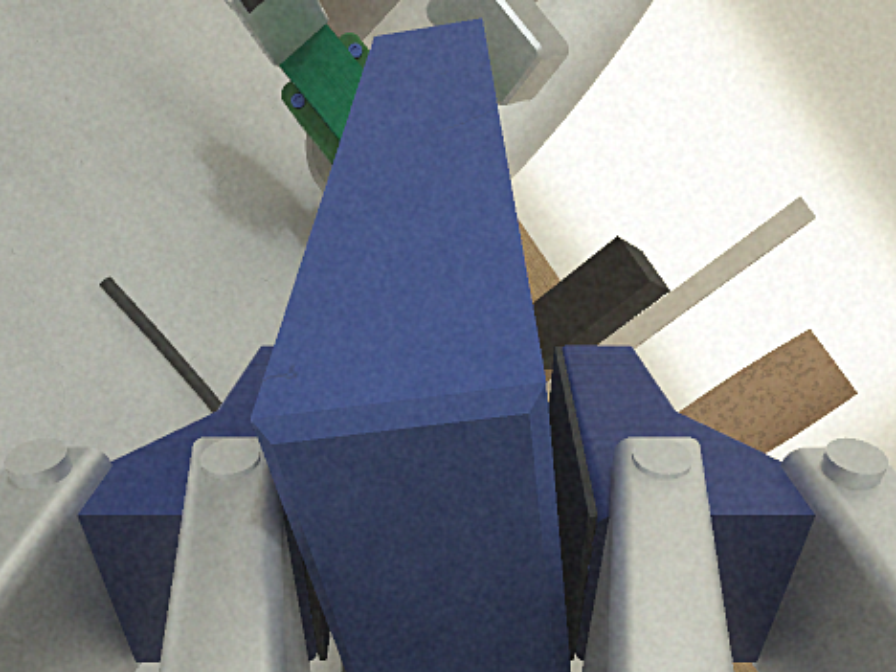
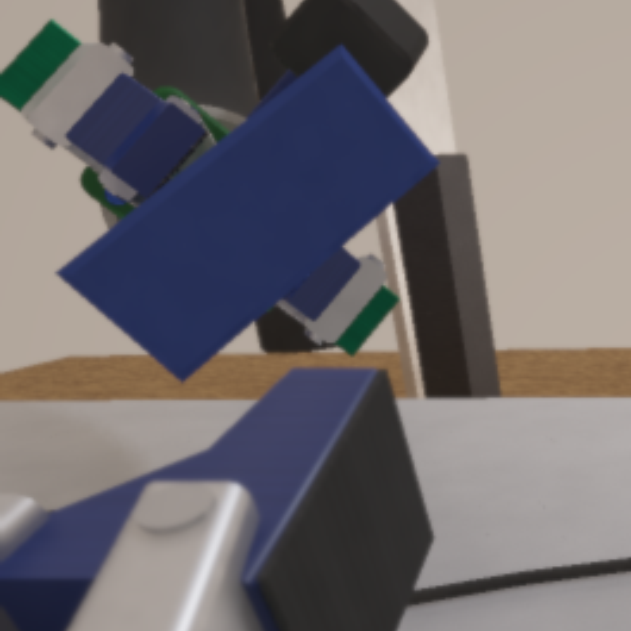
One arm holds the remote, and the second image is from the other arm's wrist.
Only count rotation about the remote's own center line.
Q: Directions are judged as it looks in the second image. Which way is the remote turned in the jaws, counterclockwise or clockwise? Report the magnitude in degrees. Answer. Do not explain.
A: 8.6° clockwise
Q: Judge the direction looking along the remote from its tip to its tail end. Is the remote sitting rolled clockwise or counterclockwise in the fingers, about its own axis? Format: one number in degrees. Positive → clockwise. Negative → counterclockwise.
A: 8.6
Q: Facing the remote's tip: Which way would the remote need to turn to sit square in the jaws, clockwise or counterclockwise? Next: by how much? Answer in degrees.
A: 8.6° counterclockwise
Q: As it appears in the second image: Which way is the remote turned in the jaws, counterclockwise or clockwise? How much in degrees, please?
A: 8.6° clockwise
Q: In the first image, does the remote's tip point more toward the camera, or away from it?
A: Away
